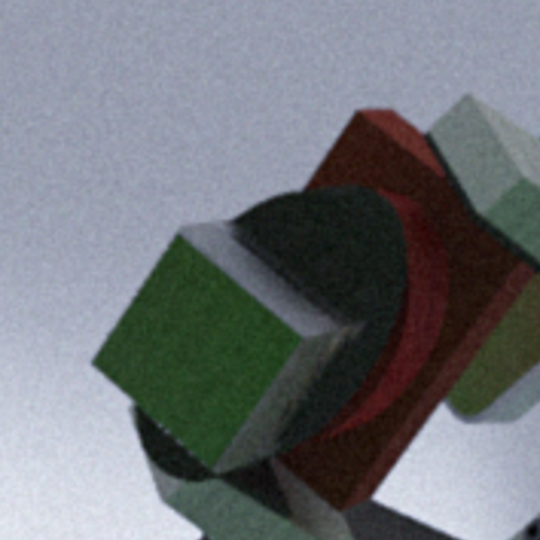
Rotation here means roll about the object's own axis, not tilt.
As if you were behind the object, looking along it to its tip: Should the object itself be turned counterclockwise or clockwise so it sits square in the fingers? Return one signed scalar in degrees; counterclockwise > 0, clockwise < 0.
+11

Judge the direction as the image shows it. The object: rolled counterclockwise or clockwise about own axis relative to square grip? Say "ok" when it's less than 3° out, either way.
Counterclockwise

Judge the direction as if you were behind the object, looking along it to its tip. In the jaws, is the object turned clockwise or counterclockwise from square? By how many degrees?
Clockwise, 11°

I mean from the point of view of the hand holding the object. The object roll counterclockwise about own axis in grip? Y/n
No
